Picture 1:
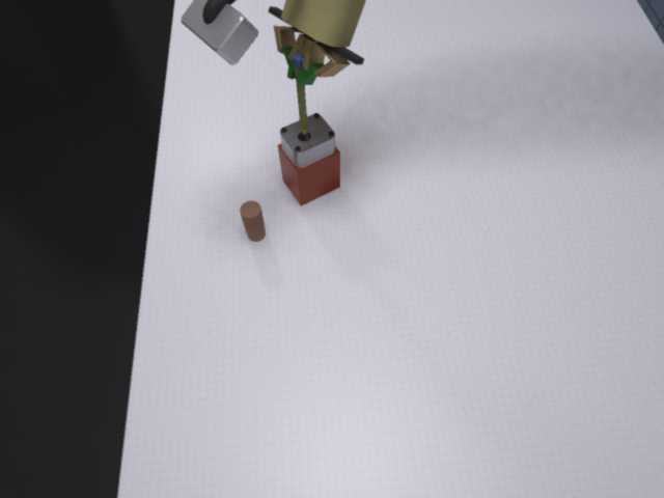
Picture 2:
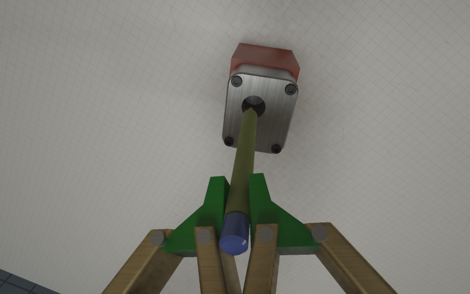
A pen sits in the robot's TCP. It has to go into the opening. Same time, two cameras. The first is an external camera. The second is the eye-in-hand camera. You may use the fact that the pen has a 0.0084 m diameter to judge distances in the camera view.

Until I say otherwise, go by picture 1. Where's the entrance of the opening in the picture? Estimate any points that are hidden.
(304, 136)
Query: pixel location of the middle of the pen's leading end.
(304, 136)
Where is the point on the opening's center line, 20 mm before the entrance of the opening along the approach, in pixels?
(303, 123)
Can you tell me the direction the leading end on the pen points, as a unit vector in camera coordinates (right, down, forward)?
[0.01, 0.51, 0.86]
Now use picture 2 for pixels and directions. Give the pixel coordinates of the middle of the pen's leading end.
(251, 107)
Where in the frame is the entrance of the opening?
(253, 107)
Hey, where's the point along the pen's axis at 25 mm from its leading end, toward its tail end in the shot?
(249, 124)
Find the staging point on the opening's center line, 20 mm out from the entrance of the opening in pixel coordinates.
(252, 120)
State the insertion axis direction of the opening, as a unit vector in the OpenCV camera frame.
[0.10, -0.50, 0.86]
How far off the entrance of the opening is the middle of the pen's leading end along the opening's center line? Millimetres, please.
2 mm
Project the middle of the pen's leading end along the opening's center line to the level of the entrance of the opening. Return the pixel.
(251, 106)
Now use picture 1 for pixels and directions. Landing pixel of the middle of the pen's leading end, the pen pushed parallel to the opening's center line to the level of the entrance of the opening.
(304, 137)
